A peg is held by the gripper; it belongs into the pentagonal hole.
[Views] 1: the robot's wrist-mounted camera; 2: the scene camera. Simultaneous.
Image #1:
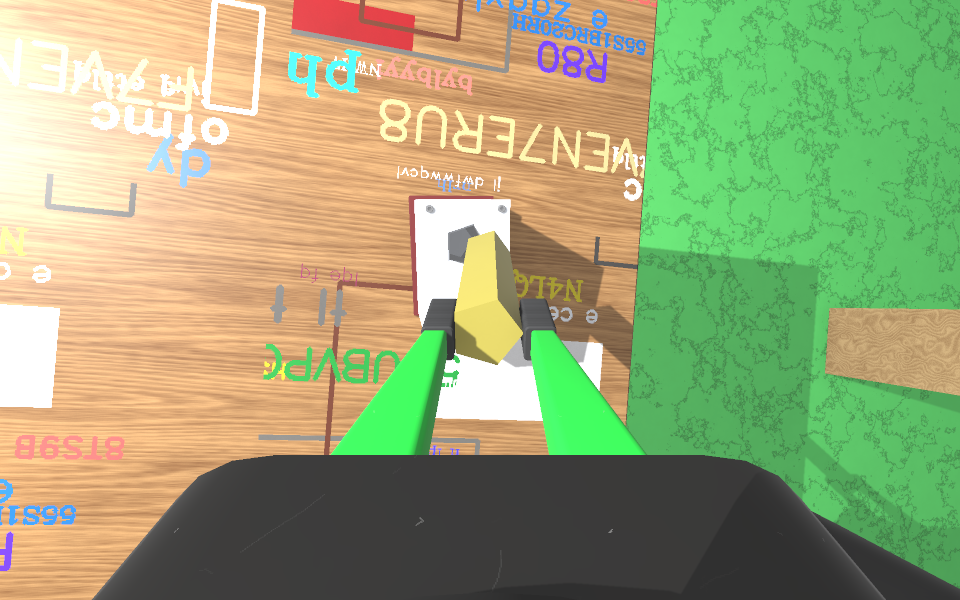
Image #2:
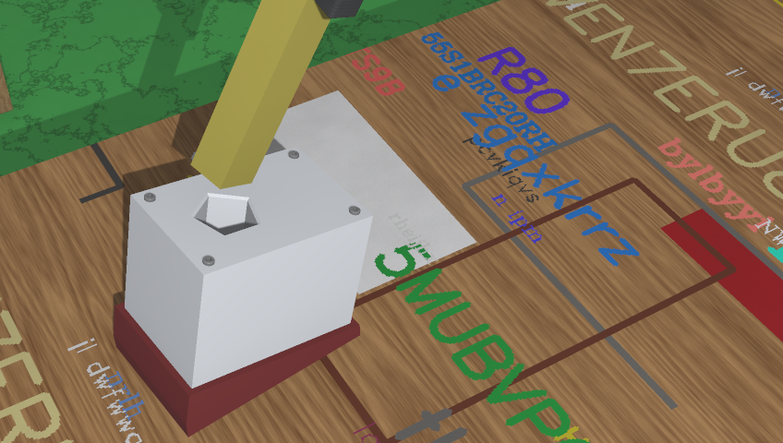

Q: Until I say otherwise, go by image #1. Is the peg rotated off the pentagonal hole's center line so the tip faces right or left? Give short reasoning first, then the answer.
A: Tip at (487, 251)
50 mm back along its center line: (486, 278)
If it were straight, that would be at (508, 262)
The difference has a component of 20.9 px left
At about 2.05 px/mm, that's 20.9 / 2.05 = 10.2 mm
Its rear end leans asin(10.2 / 50) = 12° that way, so its tip points right
=> Right
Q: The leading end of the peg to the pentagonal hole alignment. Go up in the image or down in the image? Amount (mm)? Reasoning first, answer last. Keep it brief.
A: Tip at (487, 251), pentagonal hole at (467, 246)
Gap along the axis ≈ 16.0 mm
Pushed straight in, it lands at (481, 249)
Its miss has a component of 2.8 px down in the image
Scale that way ≈ 1.64 px/mm
Offset = 2.8 / 1.64 = 1.7 mm
=> 1.7 mm up
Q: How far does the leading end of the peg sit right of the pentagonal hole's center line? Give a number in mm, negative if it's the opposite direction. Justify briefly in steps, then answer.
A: Tip at (487, 251), pentagonal hole at (467, 246)
Gap along the axis ≈ 16.0 mm
Pushed straight in, it lands at (481, 249)
Its miss has a component of 14.2 px right
Scale that way ≈ 1.61 px/mm
Offset = 14.2 / 1.61 = 8.8 mm
=> 8.8
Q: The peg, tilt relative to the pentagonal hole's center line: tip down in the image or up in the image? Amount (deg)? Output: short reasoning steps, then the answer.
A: Tip at (487, 251)
50 mm back along its center line: (486, 278)
If it were straight, that would be at (508, 262)
The difference has a component of 15.6 px down in the image
At about 2.09 px/mm, that's 15.6 / 2.09 = 7.5 mm
Its rear end leans asin(7.5 / 50) = 9° that way, so its tip points up in the image
=> 9° up
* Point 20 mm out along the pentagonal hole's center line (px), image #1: (473, 249)
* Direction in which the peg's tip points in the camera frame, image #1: [0.00, -0.36, 0.93]
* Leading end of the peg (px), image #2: (222, 167)
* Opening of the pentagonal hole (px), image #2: (226, 212)
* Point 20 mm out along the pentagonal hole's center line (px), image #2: (231, 172)
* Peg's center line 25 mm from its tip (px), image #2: (243, 120)
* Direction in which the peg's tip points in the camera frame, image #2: [-0.41, 0.68, 0.60]
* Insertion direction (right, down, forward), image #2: [-0.17, 0.78, 0.60]
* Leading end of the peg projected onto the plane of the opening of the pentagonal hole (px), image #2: (218, 199)
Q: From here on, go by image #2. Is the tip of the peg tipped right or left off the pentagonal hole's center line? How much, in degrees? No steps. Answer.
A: 14° left
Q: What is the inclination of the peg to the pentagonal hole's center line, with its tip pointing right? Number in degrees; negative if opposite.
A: -14
